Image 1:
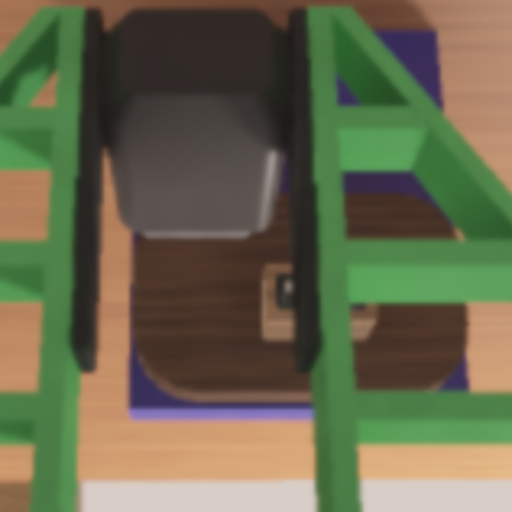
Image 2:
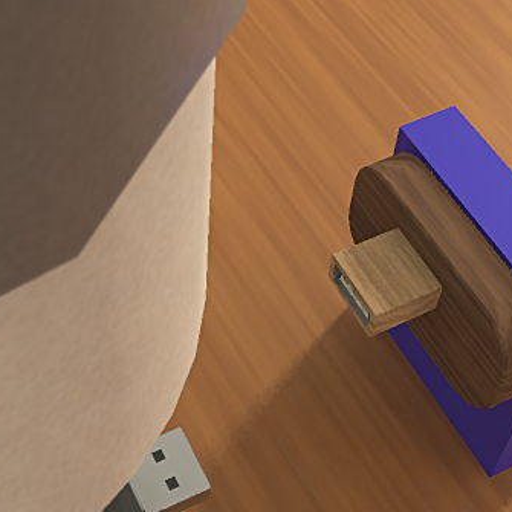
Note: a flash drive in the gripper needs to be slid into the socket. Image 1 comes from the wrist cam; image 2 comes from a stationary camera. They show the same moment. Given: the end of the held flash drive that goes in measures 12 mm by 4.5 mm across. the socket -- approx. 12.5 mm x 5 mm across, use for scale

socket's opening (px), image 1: [320, 291]
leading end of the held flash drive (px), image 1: [195, 216]
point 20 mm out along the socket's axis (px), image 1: [331, 257]
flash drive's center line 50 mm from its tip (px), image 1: [195, 59]
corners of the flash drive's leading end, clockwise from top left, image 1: [143, 196], [248, 196], [249, 236], [142, 236]
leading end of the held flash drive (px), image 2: [196, 461]
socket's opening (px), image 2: [350, 295]
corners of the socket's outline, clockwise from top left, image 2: [335, 263], [370, 314], [367, 328], [332, 277]
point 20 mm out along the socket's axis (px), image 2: [256, 335]
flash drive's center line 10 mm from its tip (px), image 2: [141, 485]
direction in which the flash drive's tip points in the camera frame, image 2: [0.91, -0.33, 0.26]
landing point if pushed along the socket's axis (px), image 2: [401, 368]
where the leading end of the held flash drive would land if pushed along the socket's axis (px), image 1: [198, 293]
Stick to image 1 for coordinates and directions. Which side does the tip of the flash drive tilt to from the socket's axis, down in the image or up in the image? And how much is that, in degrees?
0°
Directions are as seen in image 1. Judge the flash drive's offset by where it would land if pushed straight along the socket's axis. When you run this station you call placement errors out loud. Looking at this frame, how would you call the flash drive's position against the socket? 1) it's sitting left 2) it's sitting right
1
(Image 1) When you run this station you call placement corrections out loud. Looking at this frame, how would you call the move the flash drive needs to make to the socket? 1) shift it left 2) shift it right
2
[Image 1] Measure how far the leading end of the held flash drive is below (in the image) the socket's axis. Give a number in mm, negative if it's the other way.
0.2
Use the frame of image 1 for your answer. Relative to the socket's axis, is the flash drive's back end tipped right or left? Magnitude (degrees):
0°
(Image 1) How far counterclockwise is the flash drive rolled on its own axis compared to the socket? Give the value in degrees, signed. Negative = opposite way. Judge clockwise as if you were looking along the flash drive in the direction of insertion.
0
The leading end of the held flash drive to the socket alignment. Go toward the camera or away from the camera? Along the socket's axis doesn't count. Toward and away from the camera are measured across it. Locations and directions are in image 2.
away
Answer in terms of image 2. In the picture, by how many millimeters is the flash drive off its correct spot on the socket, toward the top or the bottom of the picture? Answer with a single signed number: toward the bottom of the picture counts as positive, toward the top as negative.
+15.5 mm
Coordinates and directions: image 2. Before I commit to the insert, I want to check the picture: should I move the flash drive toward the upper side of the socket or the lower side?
Move it toward the upper side in the picture.
